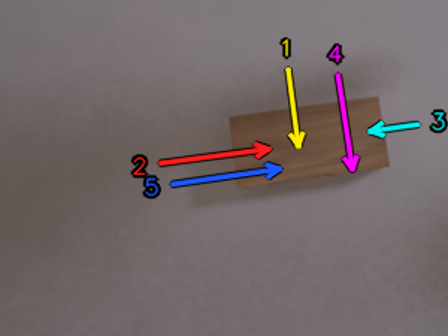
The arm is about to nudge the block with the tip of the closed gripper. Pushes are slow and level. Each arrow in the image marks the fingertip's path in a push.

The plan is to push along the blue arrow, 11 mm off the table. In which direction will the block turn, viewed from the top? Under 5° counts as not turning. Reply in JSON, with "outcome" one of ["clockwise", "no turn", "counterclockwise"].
{"outcome": "counterclockwise"}
